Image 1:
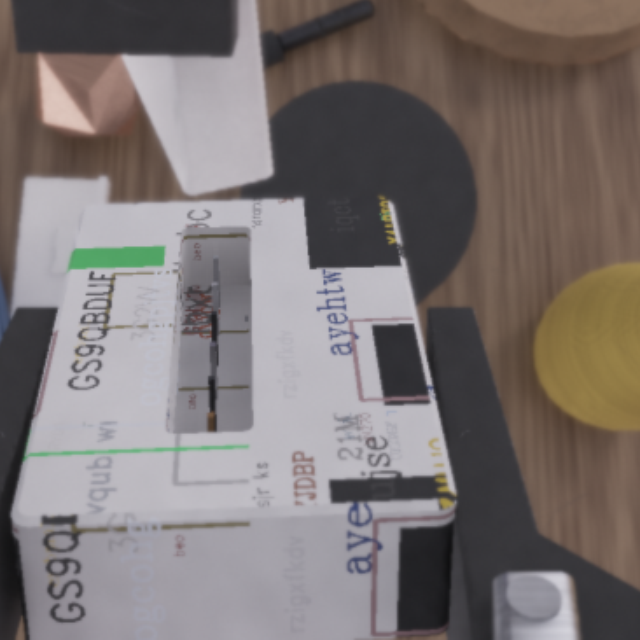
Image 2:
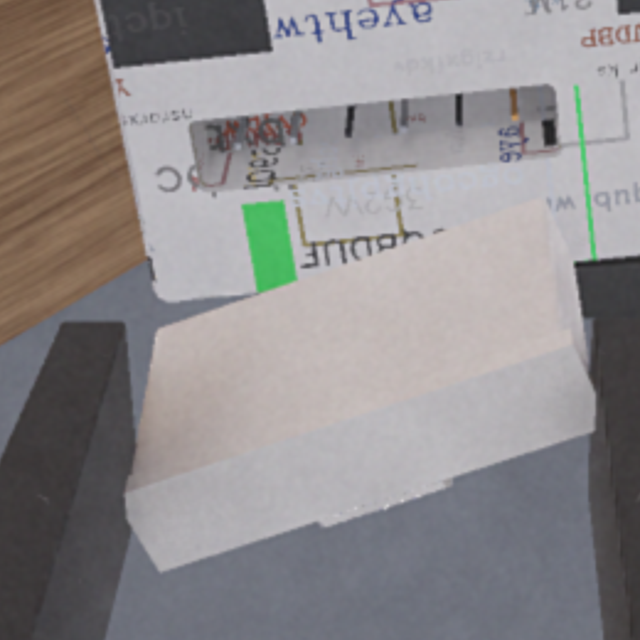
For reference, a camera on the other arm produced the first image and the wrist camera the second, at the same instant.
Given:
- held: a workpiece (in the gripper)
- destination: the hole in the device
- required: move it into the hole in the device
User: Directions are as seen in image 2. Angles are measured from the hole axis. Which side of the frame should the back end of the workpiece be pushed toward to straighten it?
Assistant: Left
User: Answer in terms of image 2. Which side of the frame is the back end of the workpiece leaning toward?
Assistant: Right
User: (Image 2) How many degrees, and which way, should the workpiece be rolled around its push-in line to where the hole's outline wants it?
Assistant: 15° clockwise.
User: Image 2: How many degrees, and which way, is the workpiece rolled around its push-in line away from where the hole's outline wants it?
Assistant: 15° counterclockwise.
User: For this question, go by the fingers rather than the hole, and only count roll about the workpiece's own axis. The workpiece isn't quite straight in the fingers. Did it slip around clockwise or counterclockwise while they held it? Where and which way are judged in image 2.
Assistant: It slipped around counterclockwise, 21 degrees.
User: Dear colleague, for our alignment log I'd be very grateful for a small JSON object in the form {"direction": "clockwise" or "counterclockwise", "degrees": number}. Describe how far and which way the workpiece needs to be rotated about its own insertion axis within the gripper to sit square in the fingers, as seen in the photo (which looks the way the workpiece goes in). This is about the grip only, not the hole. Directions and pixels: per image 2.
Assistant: {"direction": "clockwise", "degrees": 21}
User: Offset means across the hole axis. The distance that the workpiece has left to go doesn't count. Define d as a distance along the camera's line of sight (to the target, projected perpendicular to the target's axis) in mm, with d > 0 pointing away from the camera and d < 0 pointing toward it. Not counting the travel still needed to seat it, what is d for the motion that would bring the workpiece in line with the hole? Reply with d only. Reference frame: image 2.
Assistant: -2.2
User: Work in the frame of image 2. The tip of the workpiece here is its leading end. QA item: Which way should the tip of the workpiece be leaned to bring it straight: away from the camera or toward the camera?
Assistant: The tip should be leaned 4° away from the camera.
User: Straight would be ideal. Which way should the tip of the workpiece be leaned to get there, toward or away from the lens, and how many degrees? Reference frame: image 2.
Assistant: Away from the lens, 4°
